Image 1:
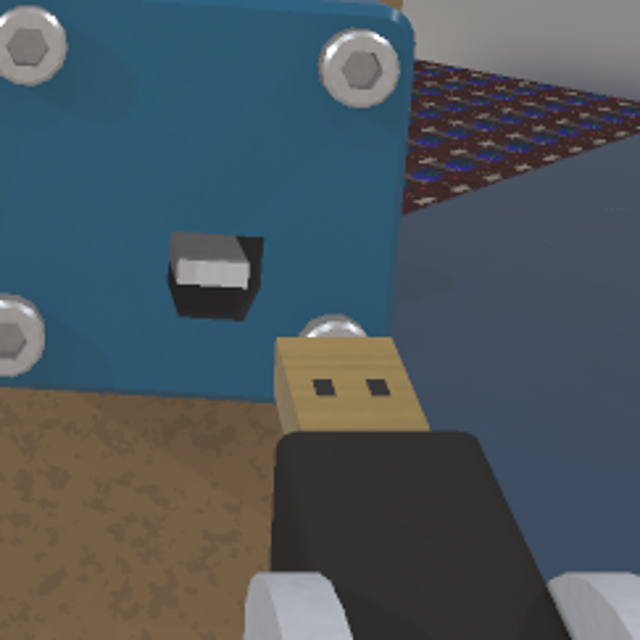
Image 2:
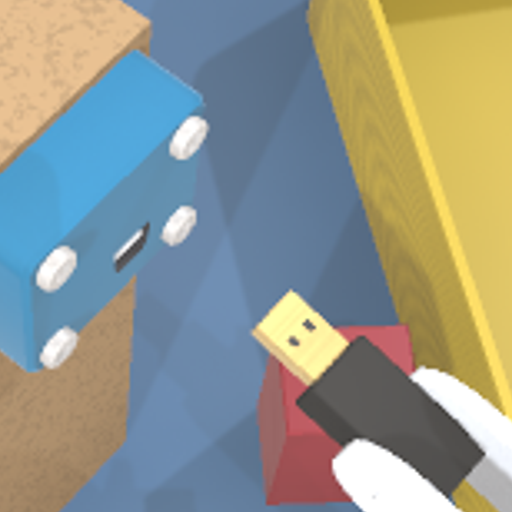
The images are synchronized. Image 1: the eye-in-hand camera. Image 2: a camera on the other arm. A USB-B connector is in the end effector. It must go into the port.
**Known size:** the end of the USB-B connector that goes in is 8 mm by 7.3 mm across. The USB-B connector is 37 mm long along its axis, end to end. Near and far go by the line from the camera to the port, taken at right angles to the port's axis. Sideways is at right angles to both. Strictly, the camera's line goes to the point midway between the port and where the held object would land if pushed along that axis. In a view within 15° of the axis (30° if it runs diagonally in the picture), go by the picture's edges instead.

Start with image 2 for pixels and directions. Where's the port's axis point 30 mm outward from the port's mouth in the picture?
(282,363)
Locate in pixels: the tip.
(268,314)
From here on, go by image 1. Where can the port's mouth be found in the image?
(214,277)
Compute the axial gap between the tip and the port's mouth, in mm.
23 mm
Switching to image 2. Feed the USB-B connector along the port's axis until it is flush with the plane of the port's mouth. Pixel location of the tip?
(150,225)
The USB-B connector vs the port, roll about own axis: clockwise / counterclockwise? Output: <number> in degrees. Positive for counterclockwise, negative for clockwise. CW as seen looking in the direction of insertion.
4
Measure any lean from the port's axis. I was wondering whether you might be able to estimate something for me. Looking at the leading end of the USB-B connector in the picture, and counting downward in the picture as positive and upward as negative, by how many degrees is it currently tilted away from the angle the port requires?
-6°
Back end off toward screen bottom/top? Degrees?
Toward screen bottom, 6°
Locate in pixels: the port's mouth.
(131,249)
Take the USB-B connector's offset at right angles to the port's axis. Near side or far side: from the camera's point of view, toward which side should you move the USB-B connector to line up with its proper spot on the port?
Near side
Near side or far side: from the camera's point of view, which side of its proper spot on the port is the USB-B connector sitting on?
Far side
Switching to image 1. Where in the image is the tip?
(330,380)
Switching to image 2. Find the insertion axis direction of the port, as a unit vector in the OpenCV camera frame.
[-0.75, -0.59, 0.31]
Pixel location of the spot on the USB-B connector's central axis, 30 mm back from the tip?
(416,450)
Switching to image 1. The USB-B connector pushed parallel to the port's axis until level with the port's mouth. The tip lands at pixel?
(266,265)
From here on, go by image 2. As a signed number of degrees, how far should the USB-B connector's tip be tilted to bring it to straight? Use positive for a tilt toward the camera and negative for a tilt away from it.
-11°
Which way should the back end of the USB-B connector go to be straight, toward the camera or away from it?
Toward the camera, by 11°.
